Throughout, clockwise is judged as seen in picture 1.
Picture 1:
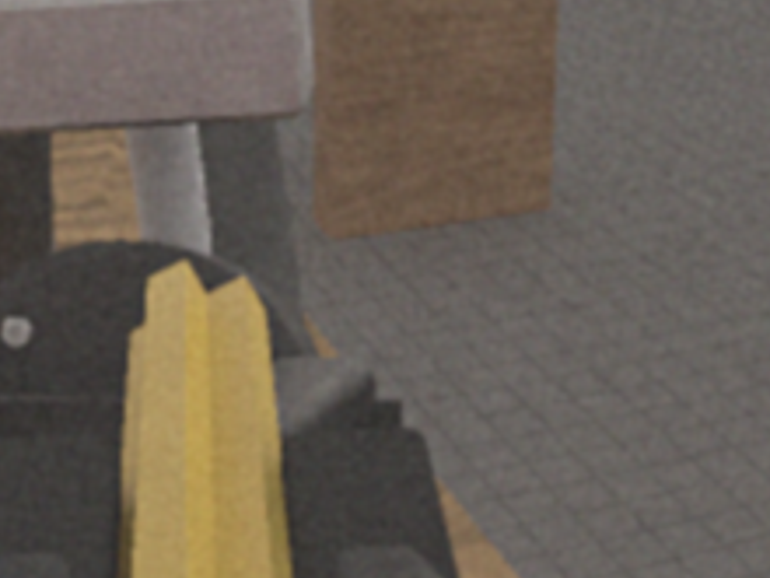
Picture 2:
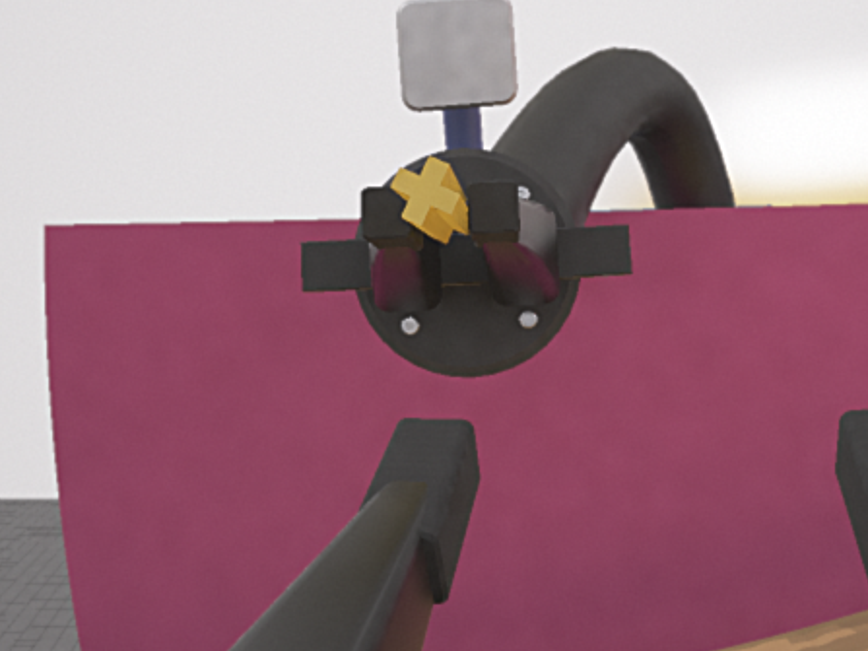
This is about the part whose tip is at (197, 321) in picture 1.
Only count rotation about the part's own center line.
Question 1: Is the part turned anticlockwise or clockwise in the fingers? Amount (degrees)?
Anticlockwise, 27°

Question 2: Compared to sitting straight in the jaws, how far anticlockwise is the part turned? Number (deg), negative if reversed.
27
